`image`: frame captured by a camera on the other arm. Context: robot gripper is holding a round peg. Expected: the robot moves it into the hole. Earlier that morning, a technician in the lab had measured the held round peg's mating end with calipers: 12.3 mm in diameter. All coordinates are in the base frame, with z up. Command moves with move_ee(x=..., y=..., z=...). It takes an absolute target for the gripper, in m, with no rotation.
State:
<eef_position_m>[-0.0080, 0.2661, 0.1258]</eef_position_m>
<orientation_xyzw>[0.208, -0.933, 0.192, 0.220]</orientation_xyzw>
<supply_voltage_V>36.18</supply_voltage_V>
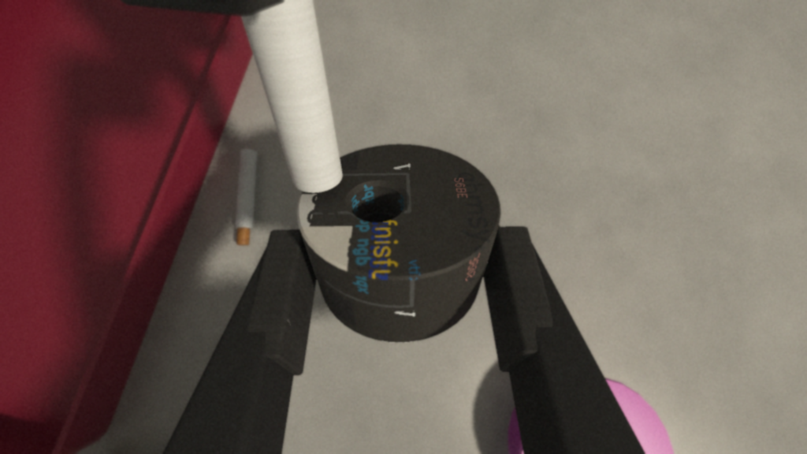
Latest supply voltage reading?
36.18 V
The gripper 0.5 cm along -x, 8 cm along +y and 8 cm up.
move_ee(x=-0.0130, y=0.3461, z=0.2058)
